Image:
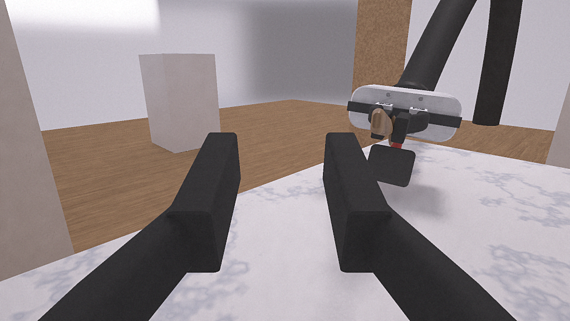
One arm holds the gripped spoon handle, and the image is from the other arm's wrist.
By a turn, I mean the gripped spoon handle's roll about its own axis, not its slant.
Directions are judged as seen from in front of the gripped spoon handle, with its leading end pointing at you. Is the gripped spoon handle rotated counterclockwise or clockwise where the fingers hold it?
Counterclockwise

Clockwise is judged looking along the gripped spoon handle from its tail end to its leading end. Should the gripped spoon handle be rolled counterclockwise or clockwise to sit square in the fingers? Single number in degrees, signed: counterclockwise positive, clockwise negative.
6

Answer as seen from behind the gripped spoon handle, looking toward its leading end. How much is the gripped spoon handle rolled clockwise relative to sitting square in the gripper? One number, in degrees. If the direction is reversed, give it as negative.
6
